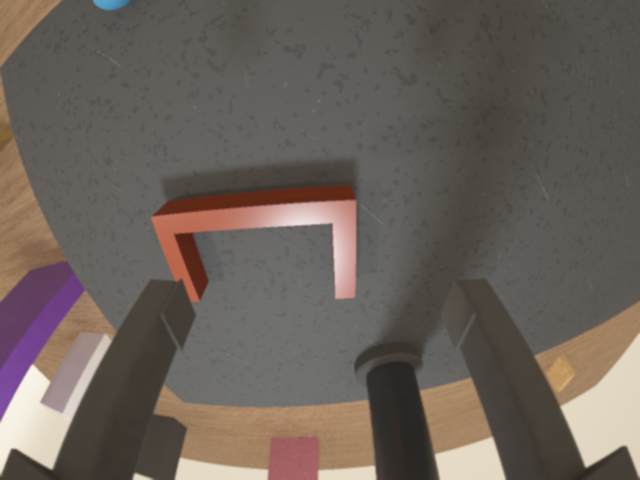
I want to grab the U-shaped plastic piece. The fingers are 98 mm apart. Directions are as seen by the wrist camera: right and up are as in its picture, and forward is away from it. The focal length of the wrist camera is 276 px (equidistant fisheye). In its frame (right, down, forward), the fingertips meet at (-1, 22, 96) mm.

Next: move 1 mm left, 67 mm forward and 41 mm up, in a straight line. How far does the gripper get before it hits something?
All the way
